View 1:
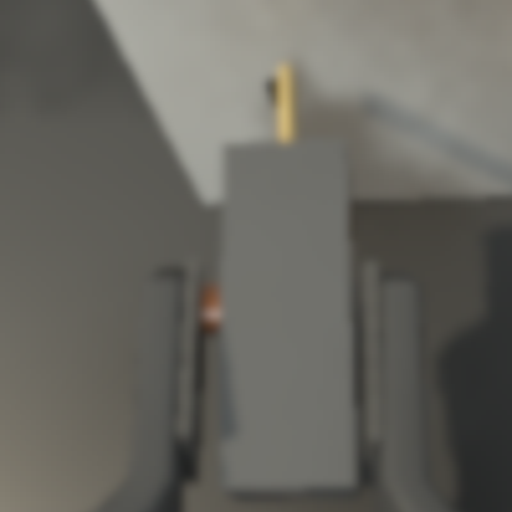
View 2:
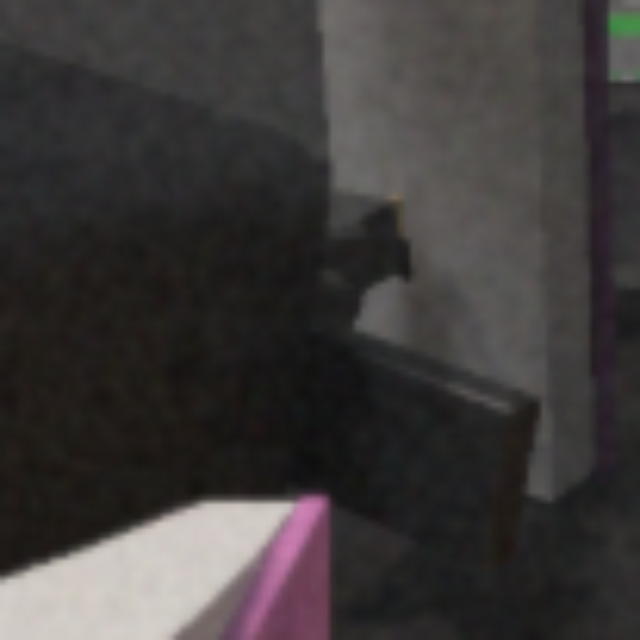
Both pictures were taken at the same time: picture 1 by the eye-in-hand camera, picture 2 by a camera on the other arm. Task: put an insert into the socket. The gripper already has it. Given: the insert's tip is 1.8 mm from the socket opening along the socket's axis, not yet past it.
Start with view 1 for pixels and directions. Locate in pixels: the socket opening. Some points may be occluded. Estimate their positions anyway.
(281, 93)

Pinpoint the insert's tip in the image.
(287, 77)

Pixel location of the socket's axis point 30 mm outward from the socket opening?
(276, 414)

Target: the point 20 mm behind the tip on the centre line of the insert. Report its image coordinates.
(291, 301)

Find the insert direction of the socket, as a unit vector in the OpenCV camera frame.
[0.02, -0.87, 0.48]

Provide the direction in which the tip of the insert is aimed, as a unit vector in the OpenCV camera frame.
[-0.01, -0.87, 0.49]

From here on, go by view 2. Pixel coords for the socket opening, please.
(404, 259)

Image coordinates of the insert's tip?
(401, 215)

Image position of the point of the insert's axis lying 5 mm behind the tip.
(380, 225)

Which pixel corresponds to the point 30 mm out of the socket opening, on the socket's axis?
(263, 327)

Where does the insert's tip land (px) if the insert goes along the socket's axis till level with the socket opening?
(409, 211)

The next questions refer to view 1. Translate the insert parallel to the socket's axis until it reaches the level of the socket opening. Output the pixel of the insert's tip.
(287, 59)

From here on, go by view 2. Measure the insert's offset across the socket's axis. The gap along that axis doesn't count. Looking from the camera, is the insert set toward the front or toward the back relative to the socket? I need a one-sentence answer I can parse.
It is set toward the front.

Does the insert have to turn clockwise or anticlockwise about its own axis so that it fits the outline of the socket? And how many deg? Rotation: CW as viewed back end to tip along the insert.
Unclear from this view: somewhere between 16.0° clockwise and 13.0° anticlockwise. A closer look or another angle would help.

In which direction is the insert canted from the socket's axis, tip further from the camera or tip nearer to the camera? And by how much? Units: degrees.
1.4° further

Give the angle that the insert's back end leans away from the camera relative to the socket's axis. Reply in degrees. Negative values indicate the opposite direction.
-1.4

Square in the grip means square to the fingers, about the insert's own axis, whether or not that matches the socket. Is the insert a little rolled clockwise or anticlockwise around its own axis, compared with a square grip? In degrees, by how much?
Can't tell exactly from this view: probably between 2.0° anticlockwise and 31.0° anticlockwise. A closer look or another angle would help.

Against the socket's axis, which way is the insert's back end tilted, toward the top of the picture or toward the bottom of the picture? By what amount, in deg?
0.8° down

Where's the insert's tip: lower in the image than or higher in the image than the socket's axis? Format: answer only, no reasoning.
Higher

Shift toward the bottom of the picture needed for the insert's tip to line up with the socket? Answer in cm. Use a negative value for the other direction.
0.6
